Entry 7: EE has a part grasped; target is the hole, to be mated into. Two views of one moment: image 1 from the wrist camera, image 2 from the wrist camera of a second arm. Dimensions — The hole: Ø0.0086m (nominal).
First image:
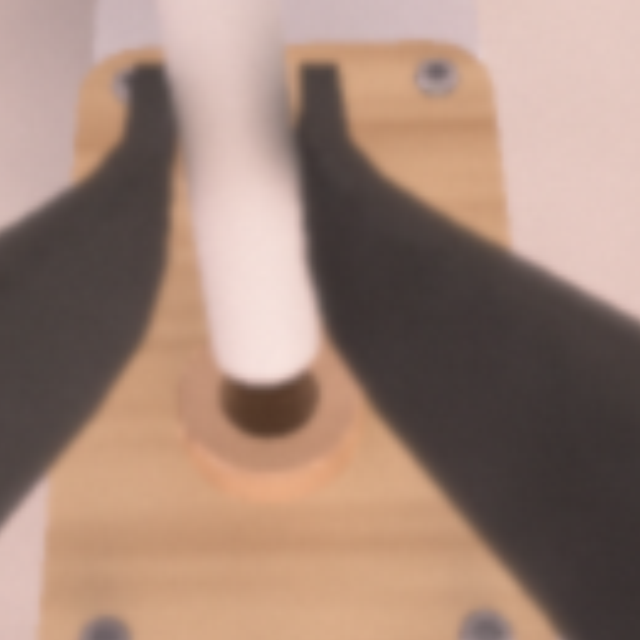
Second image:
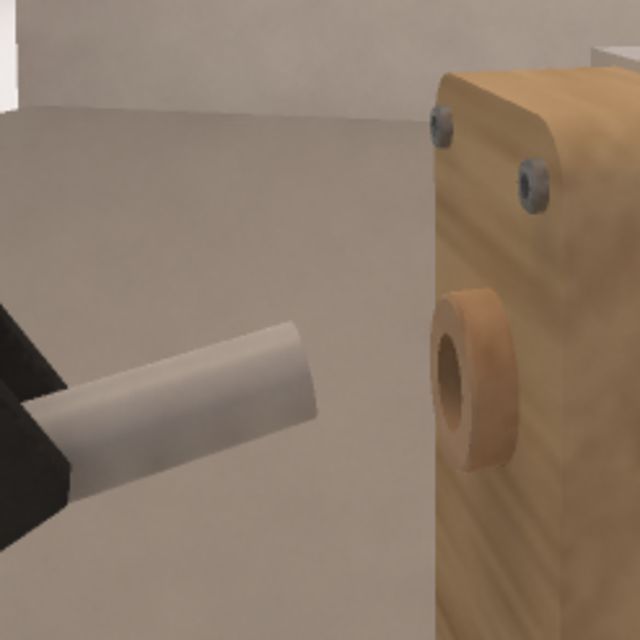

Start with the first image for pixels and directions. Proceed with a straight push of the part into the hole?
No. Swing the part's tail end 3.3° to the right and 9.9° nearer to the camera, pivoting on its tip. Shift the part 3.0 mm further from the camera. Then guide it straight in.
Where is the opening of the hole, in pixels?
[269, 394]
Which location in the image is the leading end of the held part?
[265, 341]
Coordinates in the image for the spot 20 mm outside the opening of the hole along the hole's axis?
[260, 252]
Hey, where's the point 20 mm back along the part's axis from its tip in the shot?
[239, 150]
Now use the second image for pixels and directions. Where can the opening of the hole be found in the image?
[449, 382]
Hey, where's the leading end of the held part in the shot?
[302, 369]
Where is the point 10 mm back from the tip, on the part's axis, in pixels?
[174, 411]
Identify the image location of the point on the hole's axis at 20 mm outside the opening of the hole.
[203, 420]
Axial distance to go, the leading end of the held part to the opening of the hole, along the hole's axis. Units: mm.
12.3 mm
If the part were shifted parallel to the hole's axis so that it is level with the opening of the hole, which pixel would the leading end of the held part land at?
[449, 349]
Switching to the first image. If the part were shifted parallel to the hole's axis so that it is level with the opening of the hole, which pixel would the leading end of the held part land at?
[270, 425]
